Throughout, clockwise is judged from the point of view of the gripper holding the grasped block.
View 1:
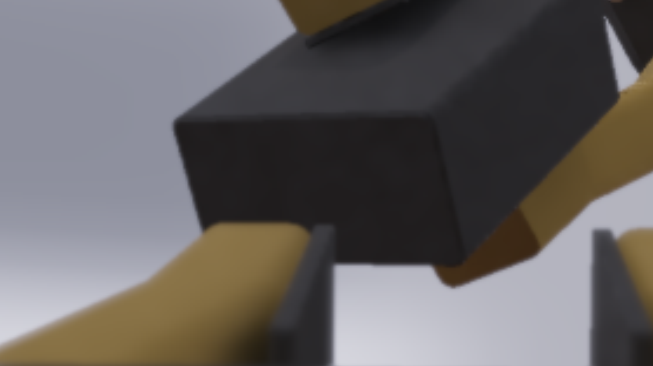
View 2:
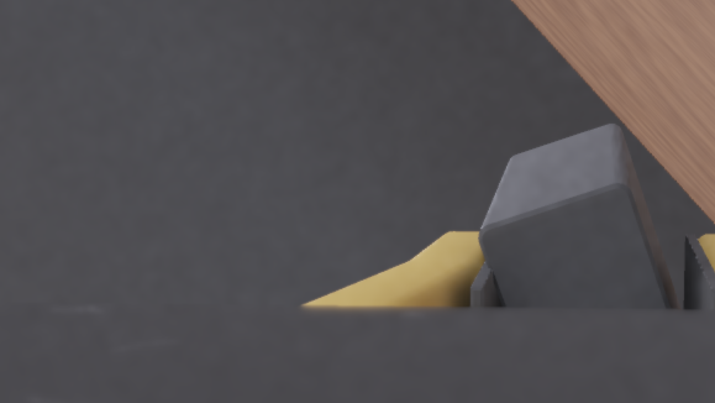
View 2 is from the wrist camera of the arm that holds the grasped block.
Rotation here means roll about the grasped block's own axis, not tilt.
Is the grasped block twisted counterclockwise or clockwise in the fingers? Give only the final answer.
counterclockwise
